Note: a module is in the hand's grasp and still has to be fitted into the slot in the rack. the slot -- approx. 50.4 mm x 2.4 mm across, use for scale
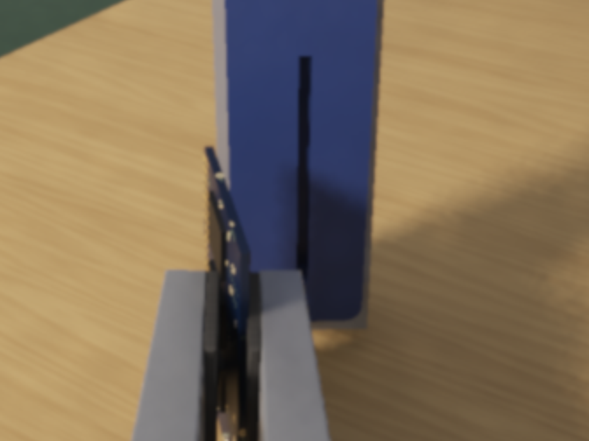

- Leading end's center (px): (208, 261)
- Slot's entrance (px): (303, 175)
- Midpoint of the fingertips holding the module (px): (232, 322)
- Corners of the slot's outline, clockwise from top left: (298, 55), (311, 55), (307, 282), (296, 282)
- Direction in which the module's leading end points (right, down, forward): [-0.23, -0.42, 0.88]
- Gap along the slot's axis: 9 mm
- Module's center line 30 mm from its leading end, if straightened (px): (202, 373)
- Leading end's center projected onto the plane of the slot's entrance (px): (210, 233)
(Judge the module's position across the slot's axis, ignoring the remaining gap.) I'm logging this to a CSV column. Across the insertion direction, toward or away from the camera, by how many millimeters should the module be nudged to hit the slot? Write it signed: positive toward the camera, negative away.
13
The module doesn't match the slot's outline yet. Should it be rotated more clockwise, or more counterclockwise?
It should be rotated more counterclockwise.
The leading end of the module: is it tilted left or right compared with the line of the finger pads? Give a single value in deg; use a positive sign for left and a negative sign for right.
11
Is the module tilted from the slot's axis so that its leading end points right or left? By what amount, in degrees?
Left, 11 degrees
